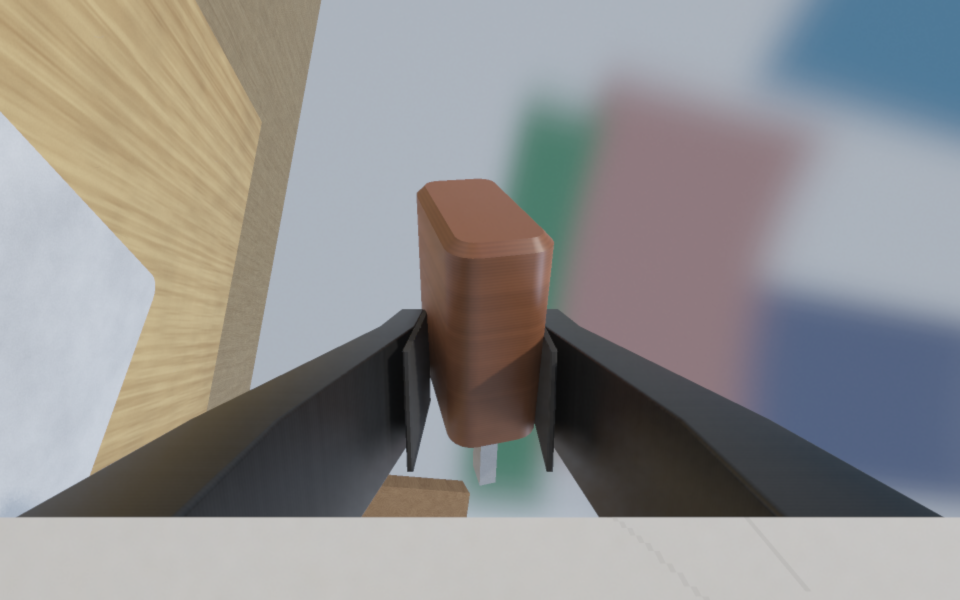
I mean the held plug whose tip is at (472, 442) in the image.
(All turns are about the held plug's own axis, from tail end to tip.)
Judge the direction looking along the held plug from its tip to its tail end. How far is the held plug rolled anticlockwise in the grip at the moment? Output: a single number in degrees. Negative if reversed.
-16
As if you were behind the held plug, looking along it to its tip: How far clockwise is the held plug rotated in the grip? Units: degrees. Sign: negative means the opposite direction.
-16
